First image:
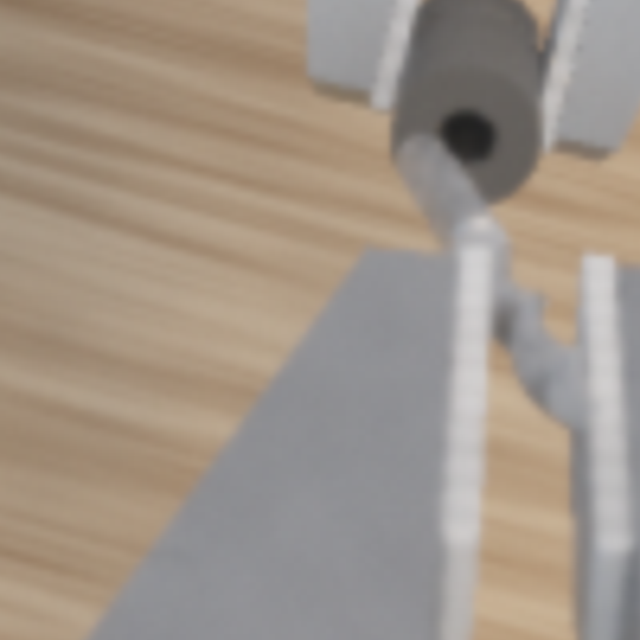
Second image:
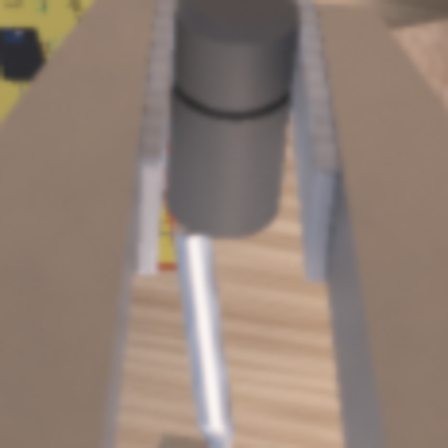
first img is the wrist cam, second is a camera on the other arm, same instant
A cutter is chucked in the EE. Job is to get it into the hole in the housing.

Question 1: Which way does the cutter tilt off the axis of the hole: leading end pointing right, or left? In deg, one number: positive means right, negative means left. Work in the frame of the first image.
-11
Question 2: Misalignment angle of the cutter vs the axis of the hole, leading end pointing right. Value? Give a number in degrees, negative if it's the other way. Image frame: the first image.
-11
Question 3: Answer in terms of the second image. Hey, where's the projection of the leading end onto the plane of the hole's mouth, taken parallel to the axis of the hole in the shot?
(192, 191)
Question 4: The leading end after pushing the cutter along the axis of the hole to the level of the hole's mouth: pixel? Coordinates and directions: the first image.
(424, 139)
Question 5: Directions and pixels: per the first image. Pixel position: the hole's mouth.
(466, 138)
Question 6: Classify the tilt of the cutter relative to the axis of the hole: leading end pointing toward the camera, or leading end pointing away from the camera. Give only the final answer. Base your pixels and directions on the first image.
away
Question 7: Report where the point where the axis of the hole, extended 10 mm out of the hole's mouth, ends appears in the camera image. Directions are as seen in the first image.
(462, 188)
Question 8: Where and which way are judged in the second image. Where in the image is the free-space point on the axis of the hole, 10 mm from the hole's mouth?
(216, 272)
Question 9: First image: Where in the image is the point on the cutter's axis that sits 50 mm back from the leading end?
(567, 390)
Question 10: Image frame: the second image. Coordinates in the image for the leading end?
(190, 223)
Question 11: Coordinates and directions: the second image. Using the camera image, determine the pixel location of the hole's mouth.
(222, 198)
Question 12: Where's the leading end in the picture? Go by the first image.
(421, 159)
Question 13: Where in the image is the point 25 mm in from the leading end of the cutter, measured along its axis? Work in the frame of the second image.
(215, 424)
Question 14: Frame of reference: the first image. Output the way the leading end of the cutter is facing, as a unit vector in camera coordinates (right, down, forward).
[-0.22, -0.17, 0.96]
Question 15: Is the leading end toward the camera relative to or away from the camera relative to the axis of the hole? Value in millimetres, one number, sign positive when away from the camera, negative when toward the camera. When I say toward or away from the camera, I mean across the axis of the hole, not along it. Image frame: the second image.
0.7
